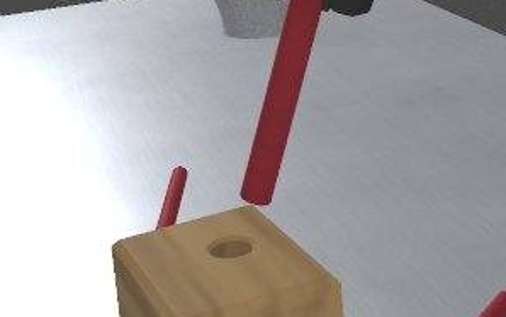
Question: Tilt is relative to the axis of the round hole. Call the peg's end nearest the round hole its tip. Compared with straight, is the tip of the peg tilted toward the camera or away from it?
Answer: The tip is tilted 4.3° away from the camera.
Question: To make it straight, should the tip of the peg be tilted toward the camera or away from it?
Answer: The tip should be tilted 4.3° toward the camera.
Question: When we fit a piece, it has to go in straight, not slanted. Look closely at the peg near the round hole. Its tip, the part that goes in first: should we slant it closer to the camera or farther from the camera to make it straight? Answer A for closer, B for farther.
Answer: A
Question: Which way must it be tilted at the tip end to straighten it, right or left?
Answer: right
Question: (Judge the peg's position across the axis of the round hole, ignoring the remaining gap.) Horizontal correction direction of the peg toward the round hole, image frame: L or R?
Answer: L
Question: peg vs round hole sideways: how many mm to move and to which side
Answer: 4 mm, left
